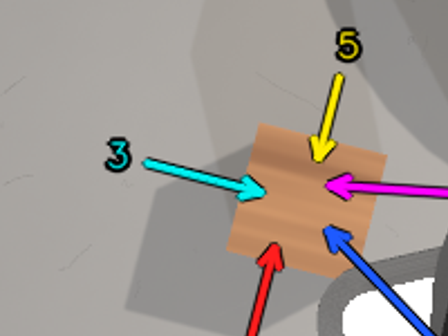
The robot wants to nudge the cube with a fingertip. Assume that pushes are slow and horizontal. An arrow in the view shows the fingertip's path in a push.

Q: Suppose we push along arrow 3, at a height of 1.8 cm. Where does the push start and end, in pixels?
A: From (147, 163) to (260, 192)

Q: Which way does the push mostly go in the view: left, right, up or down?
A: right

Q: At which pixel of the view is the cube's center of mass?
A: (309, 205)

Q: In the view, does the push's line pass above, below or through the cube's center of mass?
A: Through it

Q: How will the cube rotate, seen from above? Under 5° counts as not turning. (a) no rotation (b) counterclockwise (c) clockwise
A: a
